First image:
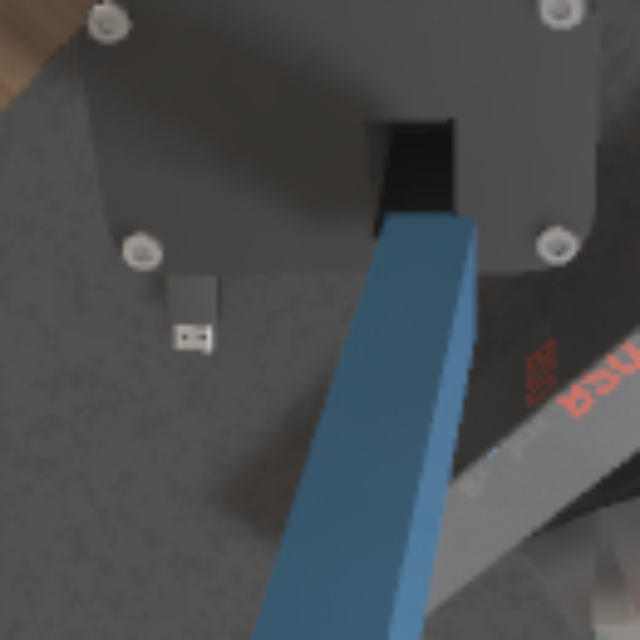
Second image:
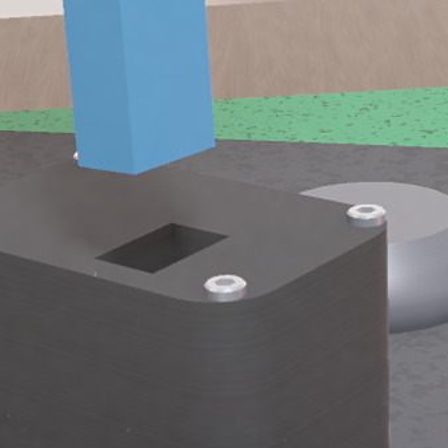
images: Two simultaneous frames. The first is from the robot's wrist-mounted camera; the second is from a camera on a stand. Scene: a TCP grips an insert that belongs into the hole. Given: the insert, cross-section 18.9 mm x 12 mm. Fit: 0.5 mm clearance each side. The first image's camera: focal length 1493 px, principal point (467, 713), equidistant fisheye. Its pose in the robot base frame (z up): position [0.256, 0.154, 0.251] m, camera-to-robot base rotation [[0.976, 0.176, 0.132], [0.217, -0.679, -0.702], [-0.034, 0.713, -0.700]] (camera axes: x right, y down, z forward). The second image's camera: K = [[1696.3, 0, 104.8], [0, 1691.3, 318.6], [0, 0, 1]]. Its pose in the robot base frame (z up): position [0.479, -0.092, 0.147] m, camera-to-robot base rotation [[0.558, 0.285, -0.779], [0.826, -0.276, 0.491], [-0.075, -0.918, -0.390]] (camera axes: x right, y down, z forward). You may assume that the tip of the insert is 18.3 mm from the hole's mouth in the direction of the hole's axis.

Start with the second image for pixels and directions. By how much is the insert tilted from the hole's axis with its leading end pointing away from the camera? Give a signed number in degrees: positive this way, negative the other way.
-4
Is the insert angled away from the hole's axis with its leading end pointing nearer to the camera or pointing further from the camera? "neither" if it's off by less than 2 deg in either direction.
Nearer
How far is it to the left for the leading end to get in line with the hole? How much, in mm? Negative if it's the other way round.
-1.4
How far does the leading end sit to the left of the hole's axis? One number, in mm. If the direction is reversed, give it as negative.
1.4
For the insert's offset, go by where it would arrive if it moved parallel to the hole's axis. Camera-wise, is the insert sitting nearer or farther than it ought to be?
nearer
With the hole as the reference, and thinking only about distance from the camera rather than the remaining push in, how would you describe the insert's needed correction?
Further from the camera
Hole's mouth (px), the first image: (411, 180)
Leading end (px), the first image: (432, 275)
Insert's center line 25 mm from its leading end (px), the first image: (410, 363)
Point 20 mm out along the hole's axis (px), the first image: (402, 241)
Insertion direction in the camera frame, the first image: [0.03, -0.71, 0.70]
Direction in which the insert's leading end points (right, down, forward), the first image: [0.09, -0.68, 0.72]
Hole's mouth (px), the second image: (162, 247)
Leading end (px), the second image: (147, 156)
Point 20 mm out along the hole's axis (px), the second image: (154, 131)
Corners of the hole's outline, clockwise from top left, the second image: (93, 258), (171, 222), (230, 236), (152, 273)
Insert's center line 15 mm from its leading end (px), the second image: (139, 62)
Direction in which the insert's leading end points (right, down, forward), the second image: [0.09, 0.94, 0.33]
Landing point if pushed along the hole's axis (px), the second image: (154, 263)
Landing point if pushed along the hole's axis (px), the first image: (439, 217)
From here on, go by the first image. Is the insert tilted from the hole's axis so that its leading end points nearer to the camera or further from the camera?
Further
